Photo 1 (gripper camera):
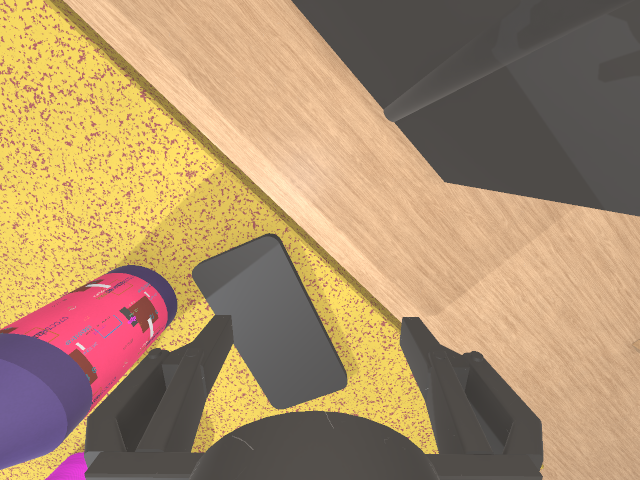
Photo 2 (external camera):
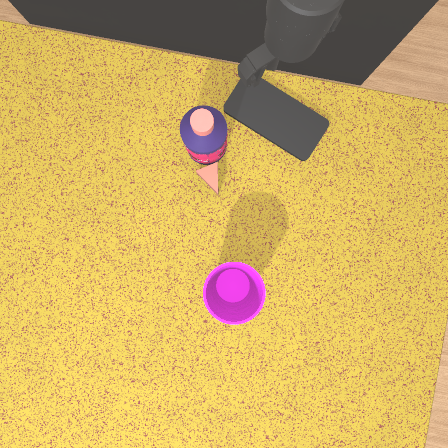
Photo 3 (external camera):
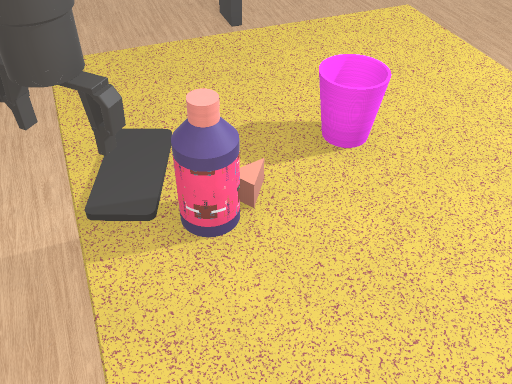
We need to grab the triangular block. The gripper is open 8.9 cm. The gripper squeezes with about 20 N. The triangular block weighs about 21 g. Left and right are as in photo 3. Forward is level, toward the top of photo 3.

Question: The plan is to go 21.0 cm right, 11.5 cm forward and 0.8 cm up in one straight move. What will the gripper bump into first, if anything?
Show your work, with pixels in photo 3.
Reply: Path of the gripper's tip: (67, 137) to (276, 73)
Height above the table: 7.0 cm to 7.9 cm
After 23.4 cm, a finger hits the cup at (322, 75).
Answer: The cup
